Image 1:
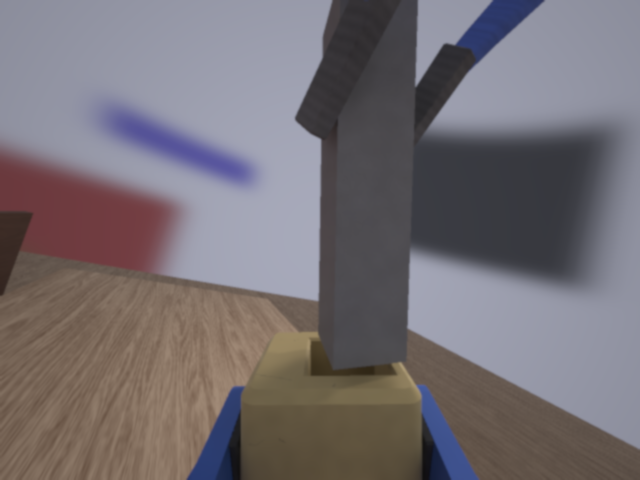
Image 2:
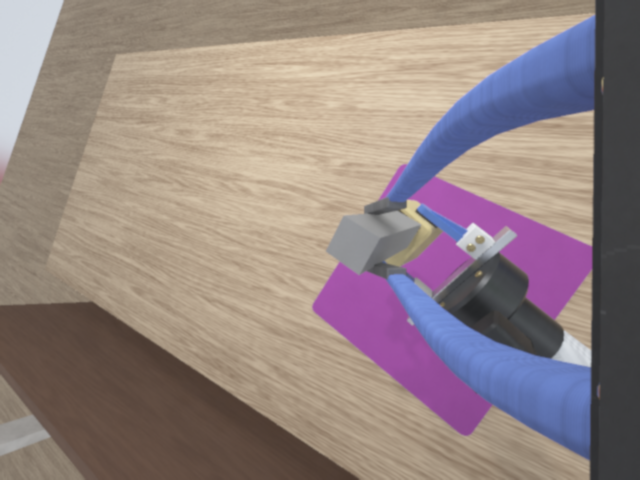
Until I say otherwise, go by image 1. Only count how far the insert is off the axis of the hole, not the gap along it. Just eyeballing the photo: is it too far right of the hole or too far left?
It's too far right.
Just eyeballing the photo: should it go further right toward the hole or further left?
It should go further left.
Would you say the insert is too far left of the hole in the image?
No
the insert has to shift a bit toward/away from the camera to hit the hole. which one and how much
away, 2.8 mm
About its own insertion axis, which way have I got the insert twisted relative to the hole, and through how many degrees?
Counterclockwise, through 12 degrees.
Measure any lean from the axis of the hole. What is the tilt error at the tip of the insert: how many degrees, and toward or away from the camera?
3° away from the camera
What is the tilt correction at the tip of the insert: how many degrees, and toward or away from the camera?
3° toward the camera
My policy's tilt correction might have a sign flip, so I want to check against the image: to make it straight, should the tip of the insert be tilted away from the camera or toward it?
The tip should be tilted toward the camera.
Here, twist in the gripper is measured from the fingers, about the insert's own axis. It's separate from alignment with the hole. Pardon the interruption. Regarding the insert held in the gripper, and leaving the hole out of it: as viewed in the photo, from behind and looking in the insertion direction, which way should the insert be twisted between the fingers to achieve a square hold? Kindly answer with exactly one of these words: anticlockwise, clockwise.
anticlockwise
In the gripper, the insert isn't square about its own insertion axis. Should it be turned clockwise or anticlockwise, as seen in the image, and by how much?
anticlockwise, 31°
